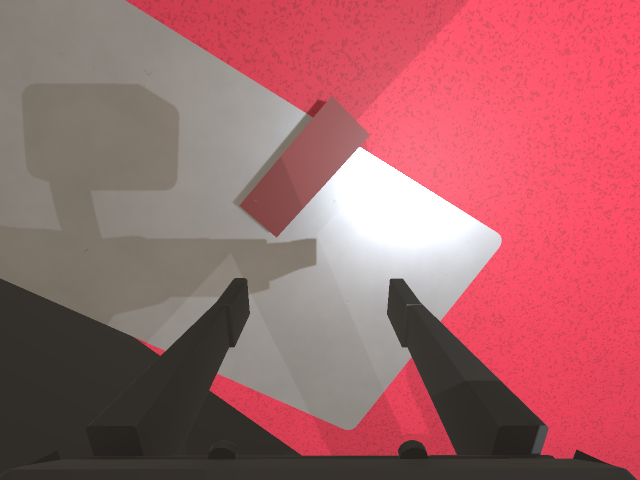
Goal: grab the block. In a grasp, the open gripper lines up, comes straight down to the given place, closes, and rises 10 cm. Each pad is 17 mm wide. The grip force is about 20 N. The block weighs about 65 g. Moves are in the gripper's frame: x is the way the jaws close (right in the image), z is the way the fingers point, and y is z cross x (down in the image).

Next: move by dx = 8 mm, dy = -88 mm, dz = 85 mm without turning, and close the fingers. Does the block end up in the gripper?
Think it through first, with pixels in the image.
Open fingertips: (281, 125) and (377, 126)
Their height above the table: 11 mm
Way in: clear.
The fingers overlap it by 10 mm from their tips.
Width at the pads: 49 mm
Once gripped, the pads press on it about 15° from head-on.
Weight: about 65 g
Center of mass: (303, 171), 38 mm horizontally from the middle of where it's gripped
The pads can hold that.
Answer: Yes.

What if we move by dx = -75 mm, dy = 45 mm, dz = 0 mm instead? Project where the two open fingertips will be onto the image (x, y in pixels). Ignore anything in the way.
(113, 372) and (241, 372)

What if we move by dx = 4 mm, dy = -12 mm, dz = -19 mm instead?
(244, 292) and (412, 292)

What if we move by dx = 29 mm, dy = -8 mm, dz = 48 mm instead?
(310, 250) and (414, 250)

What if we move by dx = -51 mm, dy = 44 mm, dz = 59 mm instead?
(205, 311) and (295, 311)
